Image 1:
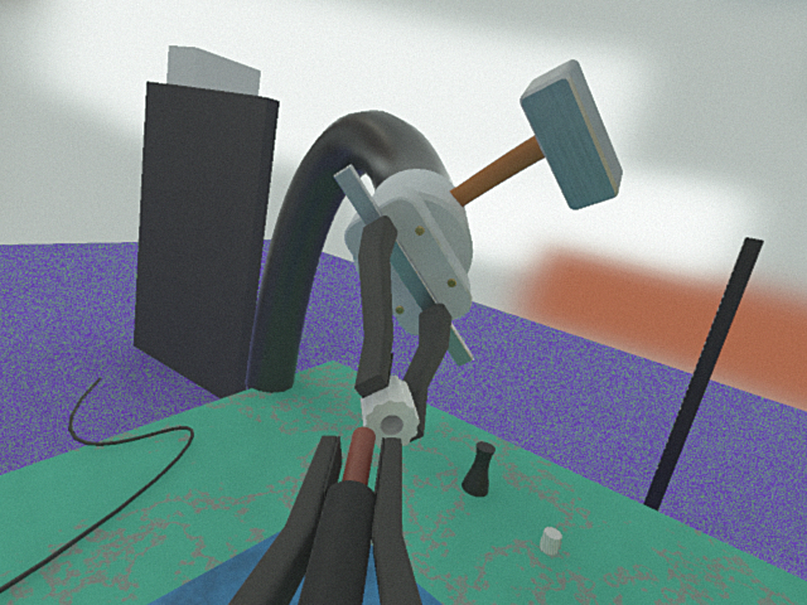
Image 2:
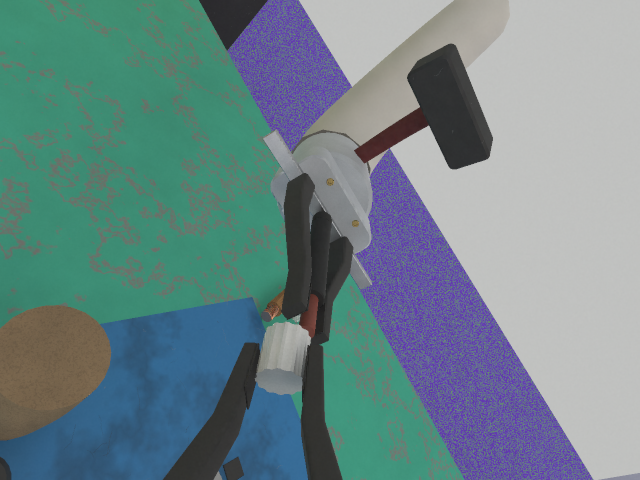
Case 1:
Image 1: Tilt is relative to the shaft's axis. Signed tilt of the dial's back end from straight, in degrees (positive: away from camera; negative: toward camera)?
+11°

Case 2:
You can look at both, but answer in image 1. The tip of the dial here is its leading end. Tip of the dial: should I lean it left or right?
Left.

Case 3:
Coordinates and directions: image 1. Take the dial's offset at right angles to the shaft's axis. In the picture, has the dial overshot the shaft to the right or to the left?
It has overshot to the right.

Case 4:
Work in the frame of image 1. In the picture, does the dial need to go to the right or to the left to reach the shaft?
It needs to go to the left.

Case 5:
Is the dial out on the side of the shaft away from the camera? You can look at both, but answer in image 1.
Yes

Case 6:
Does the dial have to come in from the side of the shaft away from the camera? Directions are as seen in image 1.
Yes
